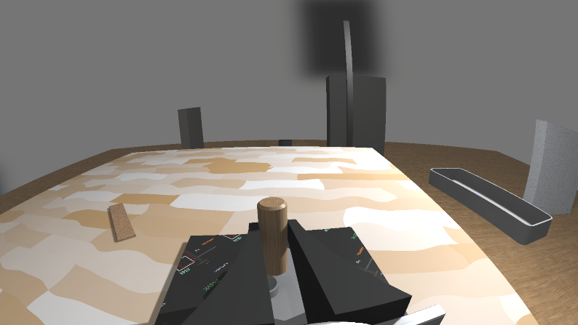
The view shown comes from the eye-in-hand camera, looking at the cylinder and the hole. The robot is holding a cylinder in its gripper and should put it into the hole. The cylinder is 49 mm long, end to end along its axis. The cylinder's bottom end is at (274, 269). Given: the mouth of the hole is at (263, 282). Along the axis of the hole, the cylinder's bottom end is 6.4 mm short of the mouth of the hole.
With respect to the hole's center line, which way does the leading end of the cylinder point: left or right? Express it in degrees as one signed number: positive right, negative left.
1
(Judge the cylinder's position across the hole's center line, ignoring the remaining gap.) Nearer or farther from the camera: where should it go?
nearer
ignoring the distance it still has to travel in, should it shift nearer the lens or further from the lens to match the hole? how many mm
nearer the lens, 6 mm
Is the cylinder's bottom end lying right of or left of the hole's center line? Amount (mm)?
right, 8 mm
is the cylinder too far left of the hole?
no
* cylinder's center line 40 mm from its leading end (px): (272, 215)
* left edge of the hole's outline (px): (249, 283)
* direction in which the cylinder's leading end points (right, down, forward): [0.07, 0.93, 0.35]
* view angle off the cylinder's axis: 51°
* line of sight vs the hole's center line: 48°
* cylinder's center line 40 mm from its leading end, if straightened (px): (273, 215)
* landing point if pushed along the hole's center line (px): (274, 276)
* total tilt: 1°
